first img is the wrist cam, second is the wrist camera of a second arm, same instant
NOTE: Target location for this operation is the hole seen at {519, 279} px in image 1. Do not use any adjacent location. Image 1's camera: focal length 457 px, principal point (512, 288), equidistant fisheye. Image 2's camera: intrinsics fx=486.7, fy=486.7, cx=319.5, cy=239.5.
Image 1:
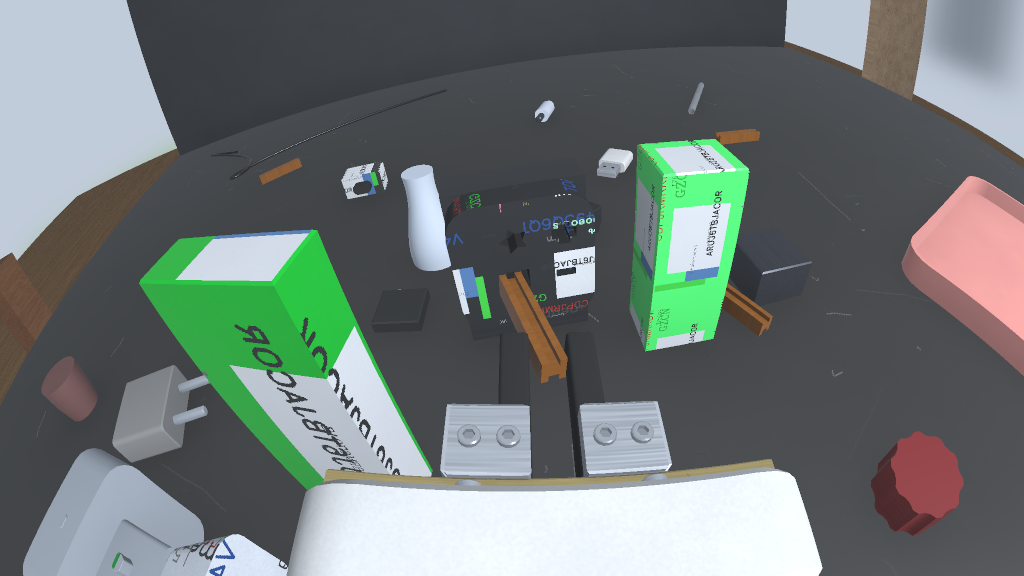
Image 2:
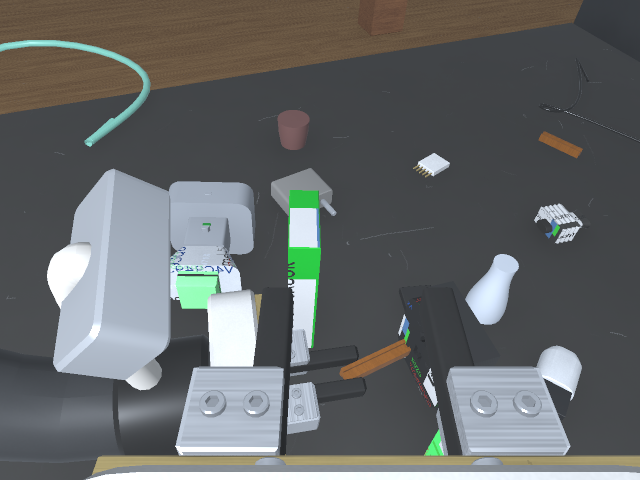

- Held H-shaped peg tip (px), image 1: (509, 282)
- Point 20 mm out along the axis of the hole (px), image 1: (528, 320)
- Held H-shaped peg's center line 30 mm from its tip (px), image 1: (542, 347)
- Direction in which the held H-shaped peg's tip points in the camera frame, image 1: [-0.30, -0.59, 0.75]
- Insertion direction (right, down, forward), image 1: [-0.12, -0.63, 0.77]
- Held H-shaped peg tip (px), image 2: (406, 347)
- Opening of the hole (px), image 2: (417, 353)
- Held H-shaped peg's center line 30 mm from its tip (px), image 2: (358, 369)
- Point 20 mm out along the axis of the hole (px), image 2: (383, 362)
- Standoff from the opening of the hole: 6 mm
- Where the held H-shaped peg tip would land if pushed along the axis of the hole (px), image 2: (416, 344)
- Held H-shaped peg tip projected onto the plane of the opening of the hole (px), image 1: (507, 270)
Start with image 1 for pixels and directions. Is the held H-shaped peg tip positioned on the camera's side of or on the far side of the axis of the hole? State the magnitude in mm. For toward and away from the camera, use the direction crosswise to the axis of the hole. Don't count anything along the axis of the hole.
Camera's side, 5 mm
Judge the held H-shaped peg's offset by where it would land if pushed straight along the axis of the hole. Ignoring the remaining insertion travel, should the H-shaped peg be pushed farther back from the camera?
Yes.
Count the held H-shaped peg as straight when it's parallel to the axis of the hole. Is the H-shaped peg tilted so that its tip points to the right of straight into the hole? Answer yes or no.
no
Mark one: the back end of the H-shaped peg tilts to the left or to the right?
right
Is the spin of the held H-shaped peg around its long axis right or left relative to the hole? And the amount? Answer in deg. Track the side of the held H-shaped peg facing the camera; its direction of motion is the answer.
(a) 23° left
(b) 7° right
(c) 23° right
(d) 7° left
b
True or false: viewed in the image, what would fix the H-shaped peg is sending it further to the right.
True
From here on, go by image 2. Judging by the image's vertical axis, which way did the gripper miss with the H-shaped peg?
Up
